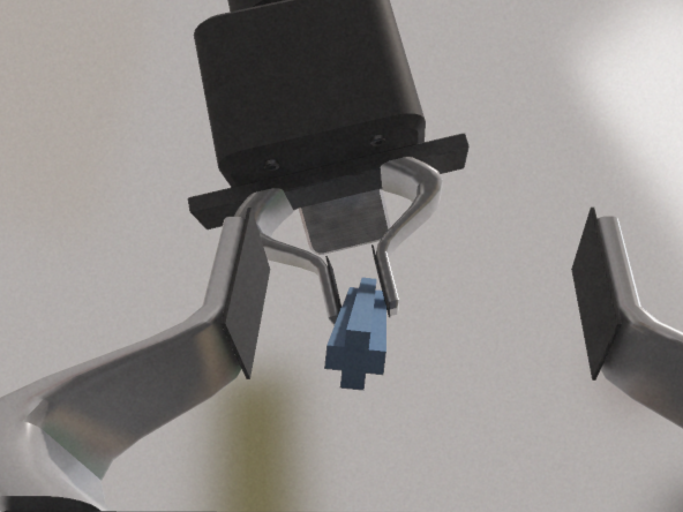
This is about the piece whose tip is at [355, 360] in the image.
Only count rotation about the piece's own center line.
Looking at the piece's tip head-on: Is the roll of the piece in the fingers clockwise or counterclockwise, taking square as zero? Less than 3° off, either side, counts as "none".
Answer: clockwise
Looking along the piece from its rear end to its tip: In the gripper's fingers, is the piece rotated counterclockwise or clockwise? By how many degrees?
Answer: counterclockwise, 20°
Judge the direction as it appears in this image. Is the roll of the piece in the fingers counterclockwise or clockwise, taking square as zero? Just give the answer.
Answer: clockwise
